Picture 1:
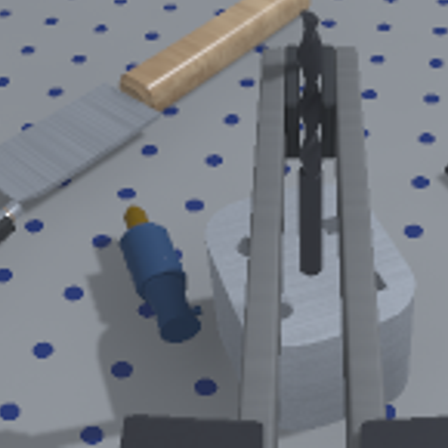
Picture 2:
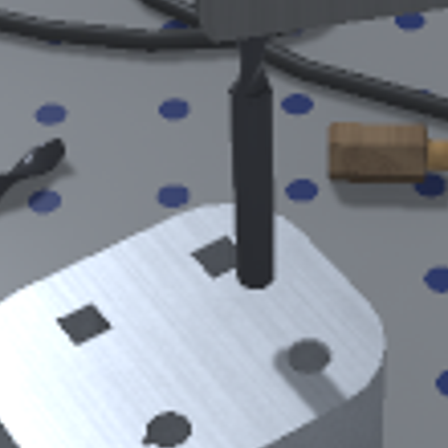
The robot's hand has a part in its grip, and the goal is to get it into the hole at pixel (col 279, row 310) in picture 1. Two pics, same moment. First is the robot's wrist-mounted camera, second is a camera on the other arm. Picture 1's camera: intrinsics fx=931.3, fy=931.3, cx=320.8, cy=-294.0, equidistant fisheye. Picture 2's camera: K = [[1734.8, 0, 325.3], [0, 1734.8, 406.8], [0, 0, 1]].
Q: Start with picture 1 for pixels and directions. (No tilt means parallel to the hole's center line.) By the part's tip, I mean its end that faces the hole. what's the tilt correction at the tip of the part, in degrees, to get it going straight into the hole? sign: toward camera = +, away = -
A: +2°

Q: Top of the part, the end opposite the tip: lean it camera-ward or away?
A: Away

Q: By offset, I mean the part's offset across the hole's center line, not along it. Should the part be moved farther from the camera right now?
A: No

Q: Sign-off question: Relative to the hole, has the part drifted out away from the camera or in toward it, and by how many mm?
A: Out away from the camera, 4.0 mm

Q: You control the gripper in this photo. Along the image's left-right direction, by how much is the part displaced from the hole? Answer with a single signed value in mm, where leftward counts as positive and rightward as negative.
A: -6.3 mm

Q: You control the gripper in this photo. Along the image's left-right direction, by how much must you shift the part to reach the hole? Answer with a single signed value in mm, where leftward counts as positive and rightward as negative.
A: +6.3 mm

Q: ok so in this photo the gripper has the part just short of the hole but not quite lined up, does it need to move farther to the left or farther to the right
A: farther to the left
